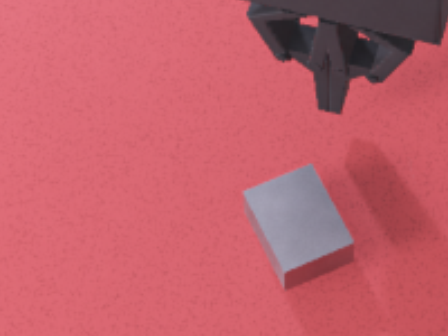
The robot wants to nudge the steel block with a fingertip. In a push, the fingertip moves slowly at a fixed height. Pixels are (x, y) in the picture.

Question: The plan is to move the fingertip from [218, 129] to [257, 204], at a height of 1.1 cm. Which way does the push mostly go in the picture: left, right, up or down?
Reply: down

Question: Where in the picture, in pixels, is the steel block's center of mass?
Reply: [298, 226]

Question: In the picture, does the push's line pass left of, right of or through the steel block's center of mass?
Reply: Left of it

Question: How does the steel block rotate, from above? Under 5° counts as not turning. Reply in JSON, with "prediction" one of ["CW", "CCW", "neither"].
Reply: {"prediction": "CCW"}
